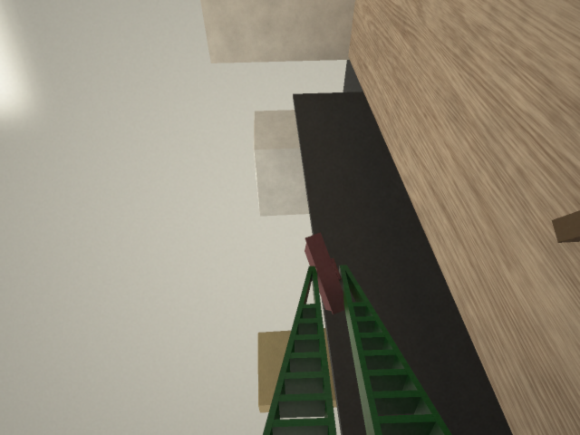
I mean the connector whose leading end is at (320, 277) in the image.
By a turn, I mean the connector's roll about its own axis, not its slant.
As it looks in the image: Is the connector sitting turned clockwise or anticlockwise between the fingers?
Anticlockwise

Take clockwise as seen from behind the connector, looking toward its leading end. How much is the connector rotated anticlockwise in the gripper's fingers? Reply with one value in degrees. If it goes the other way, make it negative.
+17.4

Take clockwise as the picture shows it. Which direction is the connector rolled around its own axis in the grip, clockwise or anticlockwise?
Anticlockwise

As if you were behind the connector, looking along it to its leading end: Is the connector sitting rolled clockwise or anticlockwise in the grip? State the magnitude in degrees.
Anticlockwise, 17.4°
